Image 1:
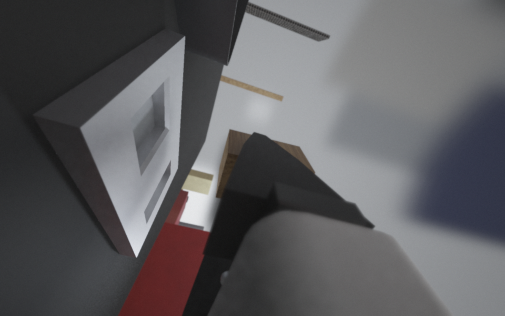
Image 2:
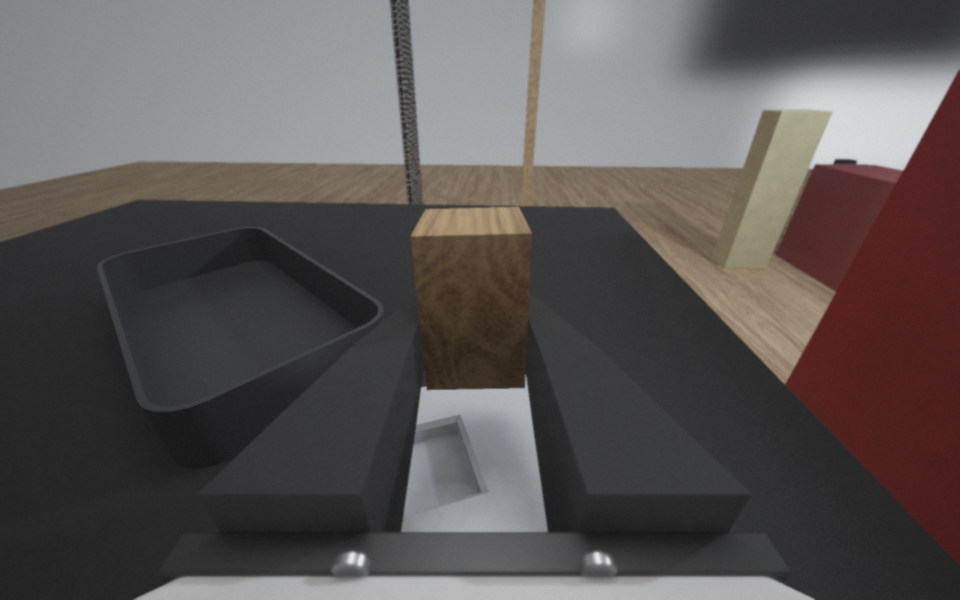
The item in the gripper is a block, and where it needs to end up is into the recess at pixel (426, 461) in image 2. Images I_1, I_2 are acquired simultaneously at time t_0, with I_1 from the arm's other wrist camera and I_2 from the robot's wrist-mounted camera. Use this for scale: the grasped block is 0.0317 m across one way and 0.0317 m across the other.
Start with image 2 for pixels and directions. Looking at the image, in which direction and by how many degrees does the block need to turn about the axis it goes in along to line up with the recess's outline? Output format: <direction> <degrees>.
counterclockwise 17
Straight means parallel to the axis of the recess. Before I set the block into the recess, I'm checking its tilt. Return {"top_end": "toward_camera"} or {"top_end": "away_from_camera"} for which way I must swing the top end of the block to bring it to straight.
{"top_end": "toward_camera"}
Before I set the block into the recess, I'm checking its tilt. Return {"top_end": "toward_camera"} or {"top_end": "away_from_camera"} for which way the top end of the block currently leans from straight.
{"top_end": "away_from_camera"}
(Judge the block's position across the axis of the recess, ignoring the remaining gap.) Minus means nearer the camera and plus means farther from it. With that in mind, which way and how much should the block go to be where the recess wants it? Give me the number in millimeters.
-12.4 mm
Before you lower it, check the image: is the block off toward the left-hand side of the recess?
No
